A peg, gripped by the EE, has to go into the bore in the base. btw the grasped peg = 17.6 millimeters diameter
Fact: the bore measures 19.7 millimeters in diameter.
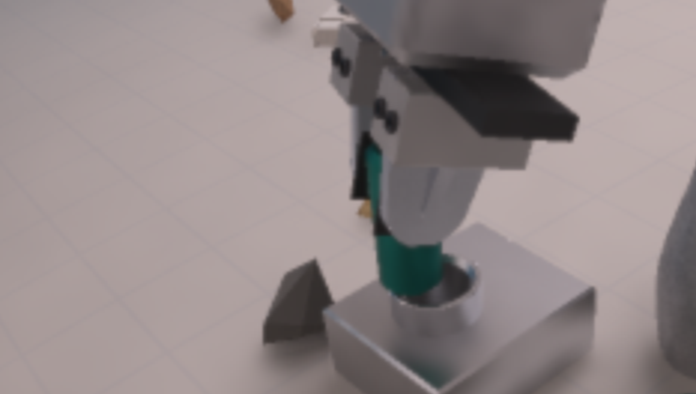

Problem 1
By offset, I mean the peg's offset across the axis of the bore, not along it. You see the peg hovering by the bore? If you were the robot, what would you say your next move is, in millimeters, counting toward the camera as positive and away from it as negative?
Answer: -2.3 mm
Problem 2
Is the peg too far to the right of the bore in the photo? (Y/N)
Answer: N
